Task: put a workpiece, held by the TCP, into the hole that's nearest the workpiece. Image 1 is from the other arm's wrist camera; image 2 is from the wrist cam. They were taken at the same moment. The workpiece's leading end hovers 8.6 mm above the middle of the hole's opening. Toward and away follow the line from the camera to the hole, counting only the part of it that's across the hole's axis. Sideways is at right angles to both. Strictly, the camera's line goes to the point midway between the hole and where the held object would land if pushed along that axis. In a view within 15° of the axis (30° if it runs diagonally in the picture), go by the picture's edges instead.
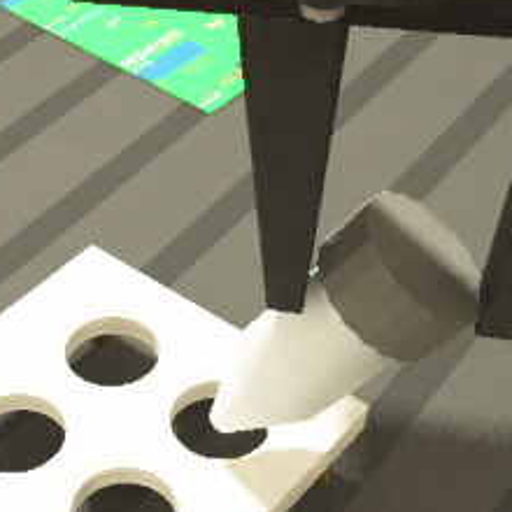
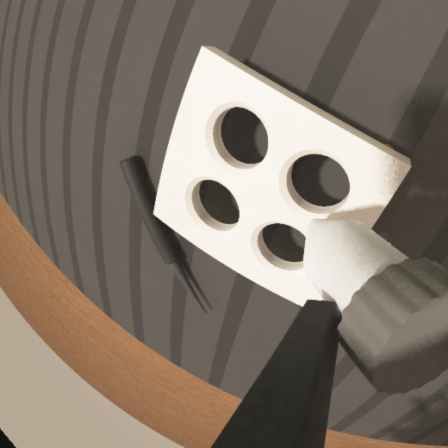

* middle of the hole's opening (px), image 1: [220, 413]
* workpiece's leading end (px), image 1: [220, 420]
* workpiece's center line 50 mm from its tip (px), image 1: [409, 270]
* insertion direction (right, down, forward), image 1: [0.02, 0.63, 0.77]
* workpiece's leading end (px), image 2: [315, 226]
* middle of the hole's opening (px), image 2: [316, 187]
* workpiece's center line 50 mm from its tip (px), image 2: [420, 333]
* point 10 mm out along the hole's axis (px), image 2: [308, 201]
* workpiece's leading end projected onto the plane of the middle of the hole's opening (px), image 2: [320, 212]
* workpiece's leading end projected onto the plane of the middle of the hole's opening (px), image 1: [218, 447]

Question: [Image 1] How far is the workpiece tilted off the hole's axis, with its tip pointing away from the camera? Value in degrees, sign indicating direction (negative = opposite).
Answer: 0

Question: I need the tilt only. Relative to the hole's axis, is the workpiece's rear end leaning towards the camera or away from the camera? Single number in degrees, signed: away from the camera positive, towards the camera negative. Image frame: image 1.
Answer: 0

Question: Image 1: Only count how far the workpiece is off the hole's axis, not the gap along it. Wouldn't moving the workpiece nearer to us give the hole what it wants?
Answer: No

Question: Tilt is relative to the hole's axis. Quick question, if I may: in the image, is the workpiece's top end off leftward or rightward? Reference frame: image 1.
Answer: It is off 34° rightward.

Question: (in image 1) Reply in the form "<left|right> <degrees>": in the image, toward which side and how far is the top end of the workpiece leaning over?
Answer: right 34
